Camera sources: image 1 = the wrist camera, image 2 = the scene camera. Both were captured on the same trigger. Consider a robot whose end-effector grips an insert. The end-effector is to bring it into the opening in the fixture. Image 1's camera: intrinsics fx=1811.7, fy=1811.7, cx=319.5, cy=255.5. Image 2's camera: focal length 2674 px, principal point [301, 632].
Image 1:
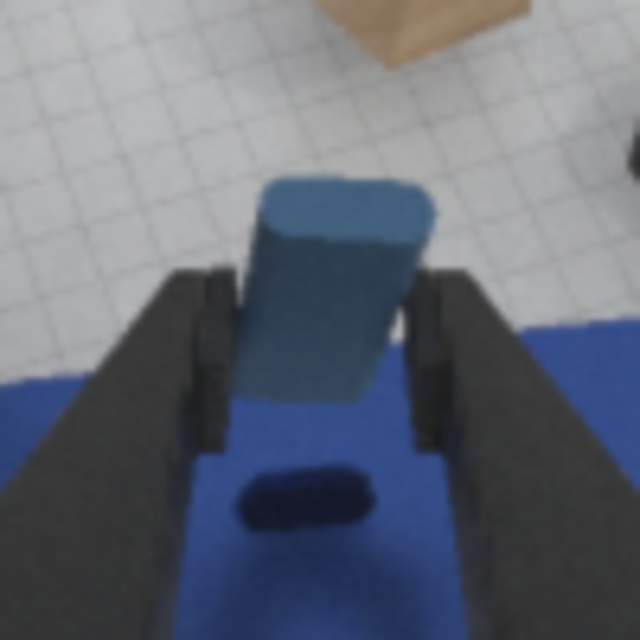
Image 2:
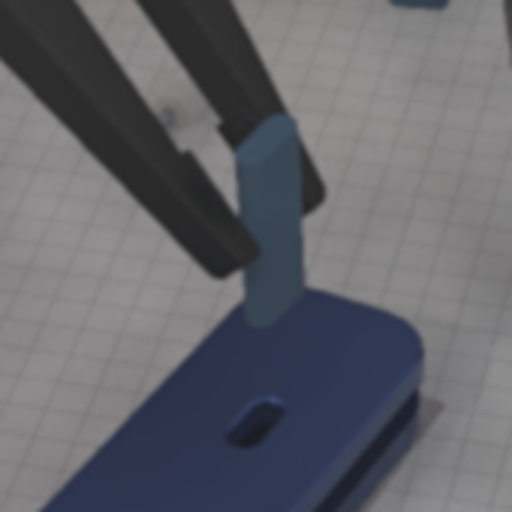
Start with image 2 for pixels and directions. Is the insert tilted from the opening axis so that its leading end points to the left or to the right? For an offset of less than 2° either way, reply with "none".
right

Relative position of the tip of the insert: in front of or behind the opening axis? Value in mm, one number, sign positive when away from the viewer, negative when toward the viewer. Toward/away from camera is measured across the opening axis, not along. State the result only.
-2

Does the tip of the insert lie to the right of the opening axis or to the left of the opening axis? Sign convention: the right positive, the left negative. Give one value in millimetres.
+3

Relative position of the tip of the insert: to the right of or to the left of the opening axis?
right

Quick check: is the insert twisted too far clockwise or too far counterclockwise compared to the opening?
clockwise

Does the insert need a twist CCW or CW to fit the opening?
It needs a 6° twist CCW.

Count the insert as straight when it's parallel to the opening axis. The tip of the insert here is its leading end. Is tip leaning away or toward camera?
away

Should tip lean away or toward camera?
toward
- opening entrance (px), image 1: [304, 499]
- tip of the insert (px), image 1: [298, 376]
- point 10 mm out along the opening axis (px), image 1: [303, 471]
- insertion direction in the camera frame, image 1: [0.01, 0.42, 0.91]
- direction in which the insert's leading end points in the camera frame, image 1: [-0.12, 0.43, 0.89]
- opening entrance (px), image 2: [255, 422]
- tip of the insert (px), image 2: [275, 302]
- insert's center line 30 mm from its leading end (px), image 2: [268, 172]
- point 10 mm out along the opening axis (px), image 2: [256, 380]
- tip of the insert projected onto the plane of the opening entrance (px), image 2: [273, 429]
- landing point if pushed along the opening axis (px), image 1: [302, 467]
